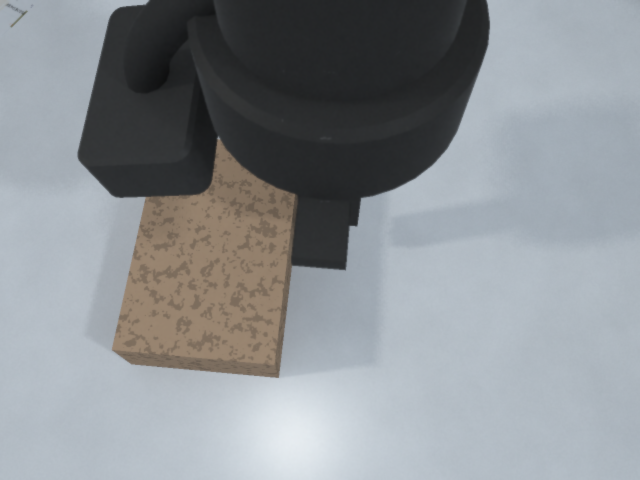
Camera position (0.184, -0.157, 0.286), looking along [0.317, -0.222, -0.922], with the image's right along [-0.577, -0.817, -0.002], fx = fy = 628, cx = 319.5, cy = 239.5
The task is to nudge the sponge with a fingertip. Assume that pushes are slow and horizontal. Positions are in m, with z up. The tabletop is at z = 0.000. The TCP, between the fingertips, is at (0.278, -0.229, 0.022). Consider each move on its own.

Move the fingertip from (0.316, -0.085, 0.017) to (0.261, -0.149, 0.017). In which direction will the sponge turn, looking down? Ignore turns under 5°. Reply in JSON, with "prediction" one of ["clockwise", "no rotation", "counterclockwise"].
{"prediction": "counterclockwise"}

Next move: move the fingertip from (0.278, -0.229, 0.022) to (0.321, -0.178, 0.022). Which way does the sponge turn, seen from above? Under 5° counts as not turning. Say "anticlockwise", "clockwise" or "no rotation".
anticlockwise

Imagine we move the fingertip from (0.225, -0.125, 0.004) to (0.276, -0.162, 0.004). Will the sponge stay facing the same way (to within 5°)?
Yes

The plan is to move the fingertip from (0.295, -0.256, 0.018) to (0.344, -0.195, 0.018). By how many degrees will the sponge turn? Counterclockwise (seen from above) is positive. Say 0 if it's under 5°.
39

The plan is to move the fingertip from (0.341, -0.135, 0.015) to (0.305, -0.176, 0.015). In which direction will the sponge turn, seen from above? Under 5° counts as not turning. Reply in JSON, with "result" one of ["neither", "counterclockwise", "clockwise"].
{"result": "neither"}

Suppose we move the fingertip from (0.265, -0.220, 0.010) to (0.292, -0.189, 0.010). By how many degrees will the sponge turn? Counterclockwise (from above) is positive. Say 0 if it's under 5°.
0

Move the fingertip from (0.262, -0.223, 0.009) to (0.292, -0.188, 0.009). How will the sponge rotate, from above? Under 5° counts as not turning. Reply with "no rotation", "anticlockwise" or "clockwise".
no rotation
